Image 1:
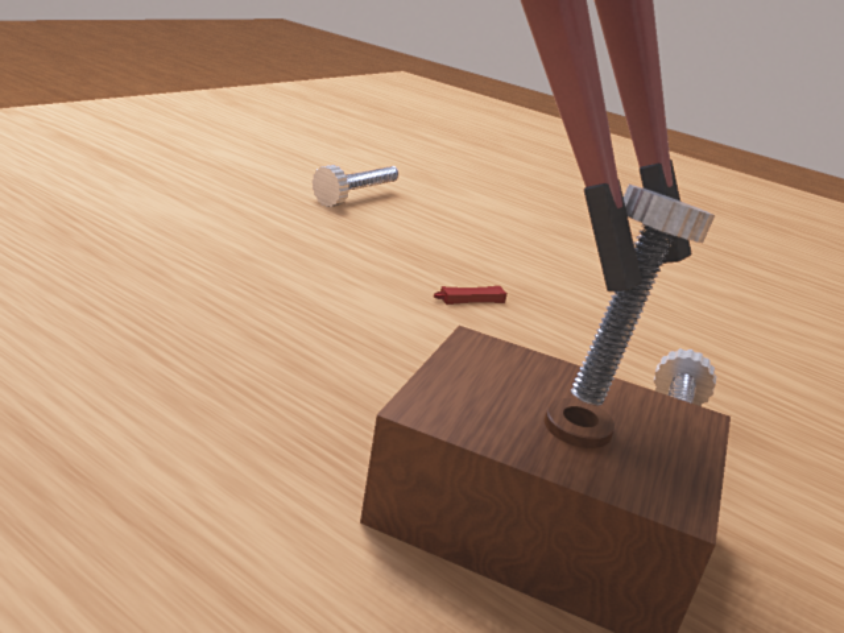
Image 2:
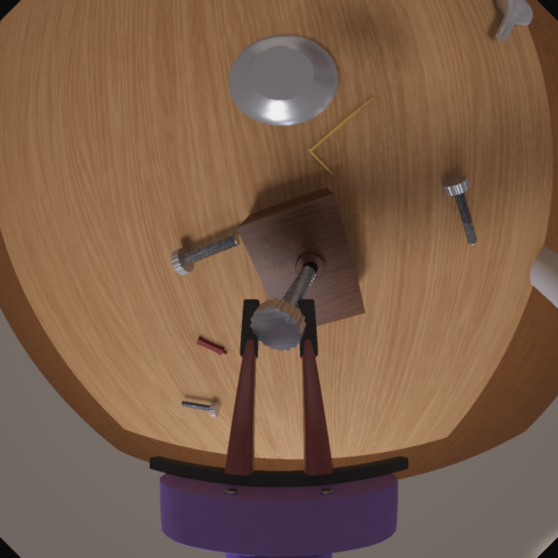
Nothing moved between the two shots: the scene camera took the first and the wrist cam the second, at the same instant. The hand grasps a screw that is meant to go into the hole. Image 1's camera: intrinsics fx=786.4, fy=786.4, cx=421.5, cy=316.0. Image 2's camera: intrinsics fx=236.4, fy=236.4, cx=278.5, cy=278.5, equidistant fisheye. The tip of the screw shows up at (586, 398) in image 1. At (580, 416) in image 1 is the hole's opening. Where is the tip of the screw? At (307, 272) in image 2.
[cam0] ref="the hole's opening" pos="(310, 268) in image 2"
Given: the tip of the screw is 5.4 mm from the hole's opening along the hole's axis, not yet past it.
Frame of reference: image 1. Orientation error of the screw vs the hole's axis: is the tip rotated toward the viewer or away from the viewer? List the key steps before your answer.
If it were straight, the screw would be seen about 60° from end-on
It's seen about 73° from end-on
Its rear end leans 73 - 60 = 13° away from the viewer, so its tip points toward the viewer
Answer: Toward
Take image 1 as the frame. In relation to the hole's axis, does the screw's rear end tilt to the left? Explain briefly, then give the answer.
Tip at (586, 398)
50 mm back along its center line: (656, 234)
If it were straight, that would be at (635, 237)
The difference has a component of 20.3 px to the right
At about 3.91 px/mm, that's 20.3 / 3.91 = 5.2 mm
Its rear end leans asin(5.2 / 50) = 6° that way, so its tip points to the left
Answer: No
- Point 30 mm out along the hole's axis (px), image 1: (608, 325)
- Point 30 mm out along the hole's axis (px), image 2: (311, 291)
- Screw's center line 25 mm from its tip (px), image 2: (297, 291)
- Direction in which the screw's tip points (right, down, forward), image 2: [0.34, -0.44, 0.83]
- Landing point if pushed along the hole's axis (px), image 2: (307, 269)
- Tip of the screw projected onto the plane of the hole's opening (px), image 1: (581, 413)
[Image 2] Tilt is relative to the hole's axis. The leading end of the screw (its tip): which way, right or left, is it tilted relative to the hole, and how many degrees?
Right, 14°
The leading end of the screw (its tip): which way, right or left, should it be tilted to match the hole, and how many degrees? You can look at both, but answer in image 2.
Left, 14°
